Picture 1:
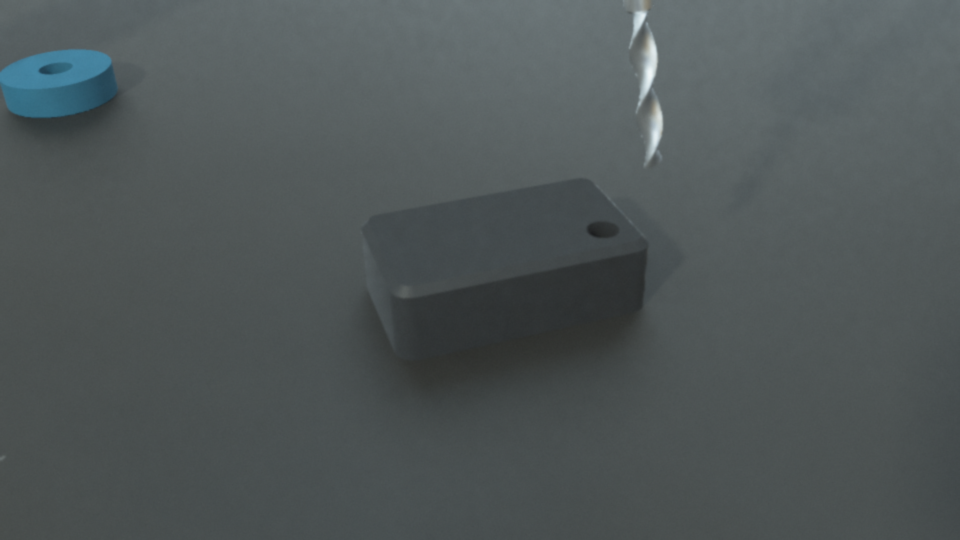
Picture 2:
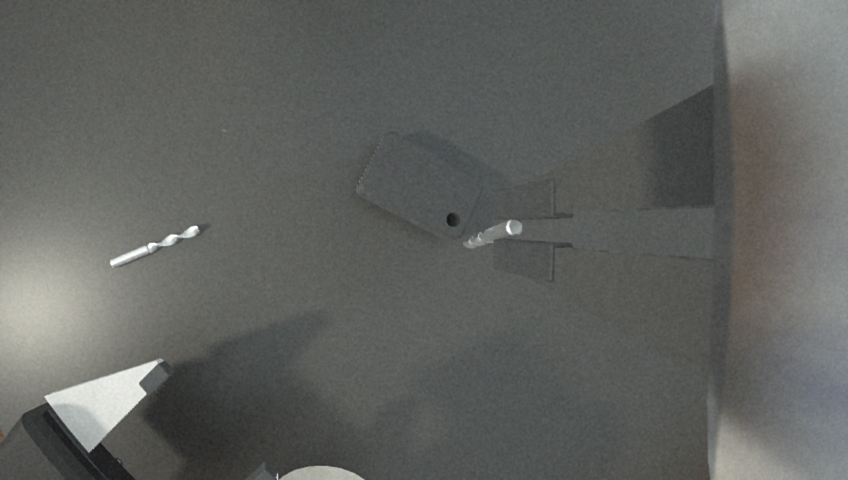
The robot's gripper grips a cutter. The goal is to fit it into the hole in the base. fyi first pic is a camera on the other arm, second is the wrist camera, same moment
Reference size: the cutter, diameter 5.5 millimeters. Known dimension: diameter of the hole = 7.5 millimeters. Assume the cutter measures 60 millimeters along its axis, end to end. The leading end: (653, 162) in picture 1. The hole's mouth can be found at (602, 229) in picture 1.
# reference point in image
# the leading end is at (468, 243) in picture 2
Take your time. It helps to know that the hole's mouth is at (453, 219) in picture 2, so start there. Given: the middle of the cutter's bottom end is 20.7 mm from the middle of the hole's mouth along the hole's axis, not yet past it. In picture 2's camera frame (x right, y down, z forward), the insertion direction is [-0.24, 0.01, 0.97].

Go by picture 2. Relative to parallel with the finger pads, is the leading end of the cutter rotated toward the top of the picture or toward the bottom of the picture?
Down
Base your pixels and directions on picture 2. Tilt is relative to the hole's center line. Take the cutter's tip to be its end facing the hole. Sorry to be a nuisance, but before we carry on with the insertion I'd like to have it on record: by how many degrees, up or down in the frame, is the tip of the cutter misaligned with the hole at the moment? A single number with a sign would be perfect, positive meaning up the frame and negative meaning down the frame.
-6.1°
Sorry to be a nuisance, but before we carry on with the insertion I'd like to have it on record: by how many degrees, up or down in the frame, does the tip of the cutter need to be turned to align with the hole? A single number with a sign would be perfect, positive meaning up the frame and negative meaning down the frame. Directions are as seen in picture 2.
+6.1°
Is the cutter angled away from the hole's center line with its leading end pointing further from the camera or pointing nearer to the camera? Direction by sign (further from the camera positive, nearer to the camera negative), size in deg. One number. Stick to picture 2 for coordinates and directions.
+6.3
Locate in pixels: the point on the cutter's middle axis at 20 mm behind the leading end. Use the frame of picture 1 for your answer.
(644, 73)
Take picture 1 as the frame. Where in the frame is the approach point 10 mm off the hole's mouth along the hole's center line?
(604, 190)
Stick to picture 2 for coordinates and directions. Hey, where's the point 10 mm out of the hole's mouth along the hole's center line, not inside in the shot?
(459, 218)
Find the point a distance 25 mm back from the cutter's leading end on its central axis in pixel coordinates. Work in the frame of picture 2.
(483, 238)
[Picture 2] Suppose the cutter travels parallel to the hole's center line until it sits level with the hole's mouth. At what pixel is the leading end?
(454, 242)
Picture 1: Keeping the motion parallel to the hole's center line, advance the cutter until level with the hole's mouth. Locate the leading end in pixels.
(646, 247)
